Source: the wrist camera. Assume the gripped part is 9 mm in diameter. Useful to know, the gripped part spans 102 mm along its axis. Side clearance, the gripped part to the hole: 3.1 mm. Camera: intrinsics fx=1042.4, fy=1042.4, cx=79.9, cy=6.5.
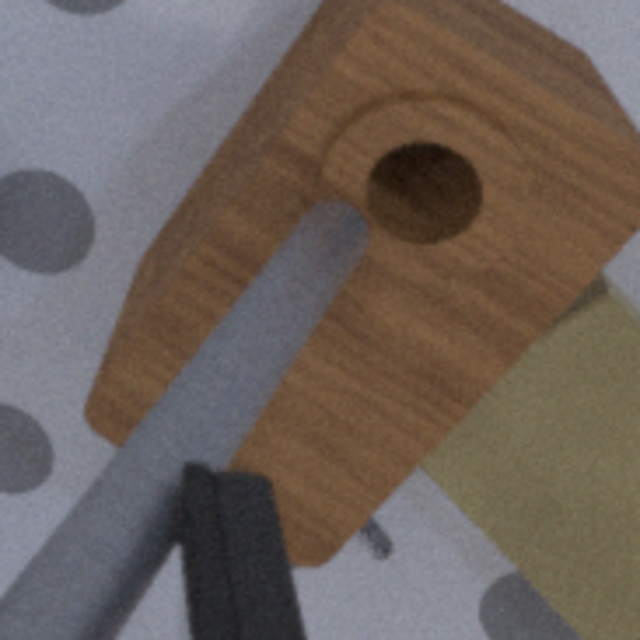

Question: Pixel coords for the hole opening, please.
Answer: (423,193)

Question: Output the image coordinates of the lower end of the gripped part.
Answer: (336,230)

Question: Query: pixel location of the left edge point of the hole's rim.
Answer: (364,194)

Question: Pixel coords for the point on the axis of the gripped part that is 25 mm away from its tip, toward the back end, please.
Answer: (271,320)

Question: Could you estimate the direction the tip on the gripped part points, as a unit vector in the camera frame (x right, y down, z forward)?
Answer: [0.51, -0.25, 0.83]

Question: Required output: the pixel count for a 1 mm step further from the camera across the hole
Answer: 6.8

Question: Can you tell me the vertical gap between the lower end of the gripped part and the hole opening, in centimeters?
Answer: 0.16 cm

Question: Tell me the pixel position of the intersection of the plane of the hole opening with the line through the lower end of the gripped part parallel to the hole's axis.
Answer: (336,225)

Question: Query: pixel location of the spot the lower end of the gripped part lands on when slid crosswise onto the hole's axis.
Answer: (423,199)

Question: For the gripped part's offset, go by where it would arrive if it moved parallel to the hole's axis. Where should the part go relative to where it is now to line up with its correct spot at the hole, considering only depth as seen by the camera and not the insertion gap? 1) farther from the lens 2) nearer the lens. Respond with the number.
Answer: 2

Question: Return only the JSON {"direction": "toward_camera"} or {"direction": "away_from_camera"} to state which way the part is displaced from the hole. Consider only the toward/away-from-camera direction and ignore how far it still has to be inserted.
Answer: {"direction": "away_from_camera"}

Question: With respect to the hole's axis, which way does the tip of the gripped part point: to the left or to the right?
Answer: Right

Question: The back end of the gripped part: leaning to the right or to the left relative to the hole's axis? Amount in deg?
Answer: Left, 16°

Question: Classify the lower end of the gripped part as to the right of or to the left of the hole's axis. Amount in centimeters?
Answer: Left, 1.17 cm
